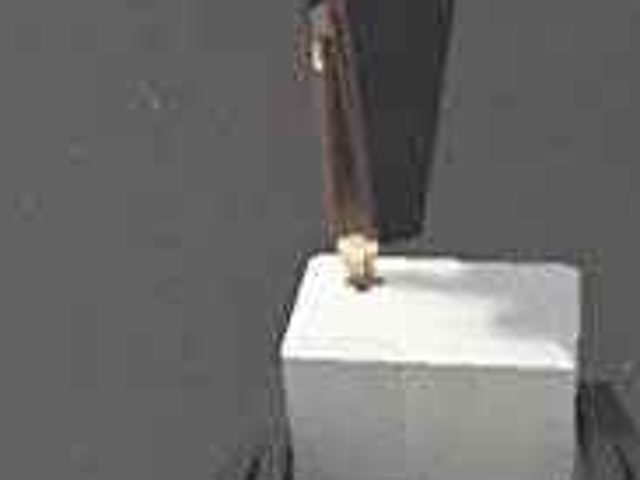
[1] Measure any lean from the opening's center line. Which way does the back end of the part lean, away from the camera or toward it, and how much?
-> Toward the camera, 8 degrees.
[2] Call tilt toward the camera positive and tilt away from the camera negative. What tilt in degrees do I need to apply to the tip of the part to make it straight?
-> +8°
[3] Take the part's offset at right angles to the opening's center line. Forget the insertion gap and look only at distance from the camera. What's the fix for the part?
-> Move it toward the camera.
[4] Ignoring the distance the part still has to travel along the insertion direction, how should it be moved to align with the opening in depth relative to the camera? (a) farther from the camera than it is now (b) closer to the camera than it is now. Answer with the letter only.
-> b
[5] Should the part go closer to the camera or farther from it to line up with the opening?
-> Closer
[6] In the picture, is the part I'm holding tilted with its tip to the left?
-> Yes
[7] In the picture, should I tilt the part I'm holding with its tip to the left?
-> No
